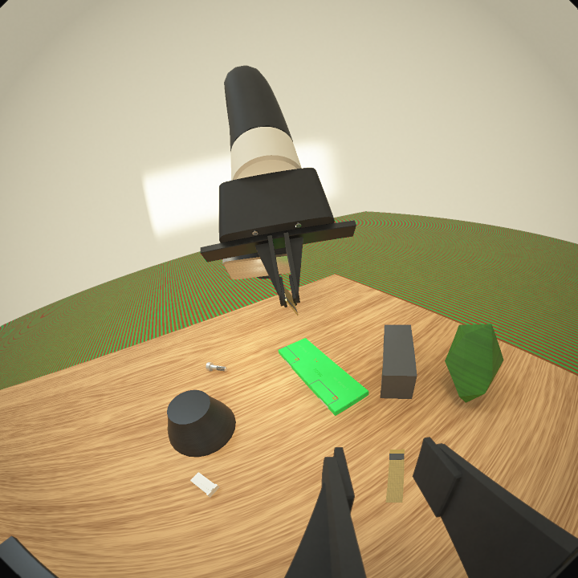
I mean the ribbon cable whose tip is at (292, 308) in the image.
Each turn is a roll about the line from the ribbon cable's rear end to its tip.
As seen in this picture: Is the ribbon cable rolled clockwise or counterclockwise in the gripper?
counterclockwise
